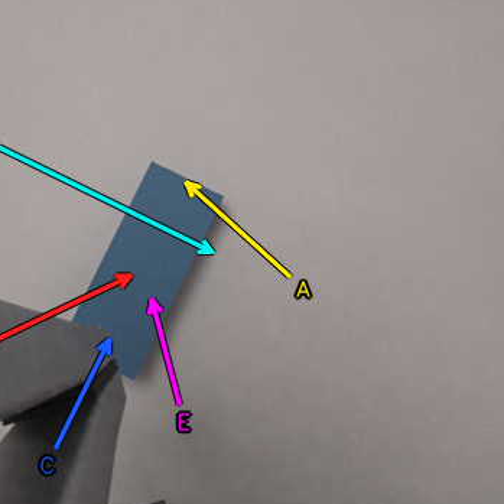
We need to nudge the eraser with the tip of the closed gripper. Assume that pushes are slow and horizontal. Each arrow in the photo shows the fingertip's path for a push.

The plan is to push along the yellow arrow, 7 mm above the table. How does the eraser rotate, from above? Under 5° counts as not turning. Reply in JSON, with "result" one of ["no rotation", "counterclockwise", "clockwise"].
{"result": "counterclockwise"}
